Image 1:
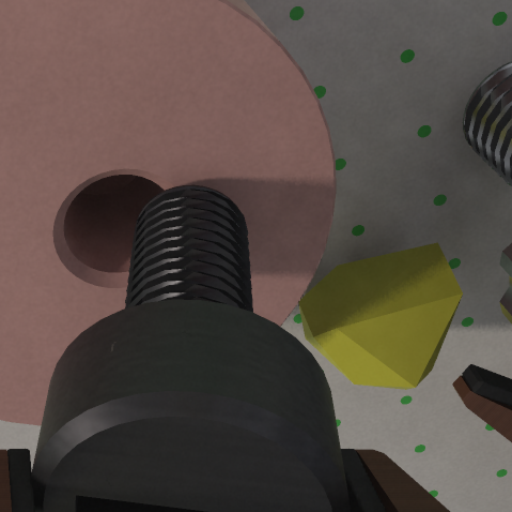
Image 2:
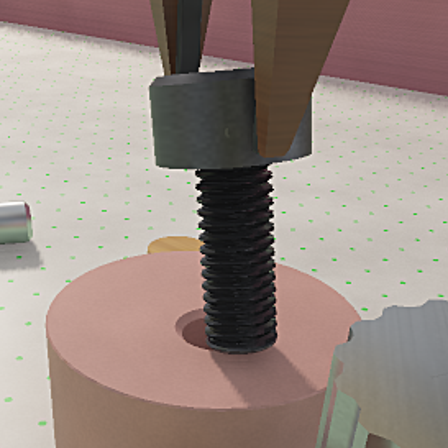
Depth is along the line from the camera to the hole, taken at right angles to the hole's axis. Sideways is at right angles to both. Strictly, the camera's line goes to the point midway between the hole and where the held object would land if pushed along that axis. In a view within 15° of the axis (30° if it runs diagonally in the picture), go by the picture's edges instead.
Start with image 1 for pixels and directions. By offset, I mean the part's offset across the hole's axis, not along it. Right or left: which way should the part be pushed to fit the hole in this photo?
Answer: It should be pushed to the left.
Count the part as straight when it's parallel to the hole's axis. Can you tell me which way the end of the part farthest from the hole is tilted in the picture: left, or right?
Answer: Left
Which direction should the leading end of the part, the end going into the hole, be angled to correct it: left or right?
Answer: left
